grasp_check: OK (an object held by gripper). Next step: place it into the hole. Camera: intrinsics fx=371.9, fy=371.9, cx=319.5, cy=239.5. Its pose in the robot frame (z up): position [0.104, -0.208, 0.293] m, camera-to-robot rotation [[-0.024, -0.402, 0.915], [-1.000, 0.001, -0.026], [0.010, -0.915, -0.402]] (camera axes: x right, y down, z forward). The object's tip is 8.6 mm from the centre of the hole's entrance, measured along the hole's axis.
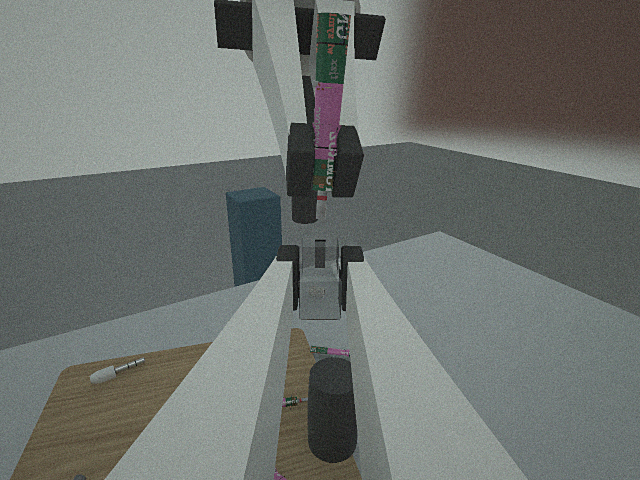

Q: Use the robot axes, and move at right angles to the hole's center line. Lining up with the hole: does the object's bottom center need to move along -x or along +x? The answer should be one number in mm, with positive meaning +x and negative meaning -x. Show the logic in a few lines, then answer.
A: Move right ≈ 0.0 mm, along [-0.03, -1.00, 0.00]
Move farther from the camera ≈ -1.0 mm, along [1.00, -0.03, 0.00]
x: 0.0 × -0.03 + -1.0 × 1.0 = -1.0 mm
=> -1.0
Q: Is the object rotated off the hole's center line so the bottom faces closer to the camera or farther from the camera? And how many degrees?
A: closer, 1 degree
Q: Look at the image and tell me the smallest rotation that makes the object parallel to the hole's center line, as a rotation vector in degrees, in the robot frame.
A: [-3, -1, 0]
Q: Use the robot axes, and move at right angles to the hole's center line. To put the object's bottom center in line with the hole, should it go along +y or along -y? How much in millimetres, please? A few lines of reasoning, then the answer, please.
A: Move right ≈ 0.0 mm, along [-0.03, -1.00, 0.00]
Move farther from the camera ≈ -1.0 mm, along [1.00, -0.03, 0.00]
y: 0.0 × -1.0 + -1.0 × -0.03 = 0.0 mm
=> 0.0 mm
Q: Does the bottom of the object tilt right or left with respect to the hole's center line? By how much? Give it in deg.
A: left, 3 degrees
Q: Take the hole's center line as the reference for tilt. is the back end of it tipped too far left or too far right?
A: right
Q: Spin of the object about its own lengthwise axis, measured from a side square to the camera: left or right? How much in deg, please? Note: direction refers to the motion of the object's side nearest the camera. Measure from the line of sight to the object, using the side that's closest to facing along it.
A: Hard to tell from this view: somewhere between 18 degrees left and 31 degrees right. I'd look again from closer, or from another side.
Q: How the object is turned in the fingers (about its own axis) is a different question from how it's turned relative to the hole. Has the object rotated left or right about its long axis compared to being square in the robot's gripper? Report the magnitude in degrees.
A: Can't tell exactly from this view: somewhere between 37 degrees left and 12 degrees right. I'd look again from closer, or from another side.
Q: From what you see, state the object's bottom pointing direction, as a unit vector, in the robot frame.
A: [-0.02, 0.05, -1.00]
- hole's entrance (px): (320, 240)
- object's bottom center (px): (320, 218)
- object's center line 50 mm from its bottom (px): (330, 75)
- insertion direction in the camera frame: [-0.01, 0.92, 0.40]
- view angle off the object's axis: 71 degrees
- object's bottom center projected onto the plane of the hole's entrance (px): (320, 239)
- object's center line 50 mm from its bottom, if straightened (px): (322, 74)
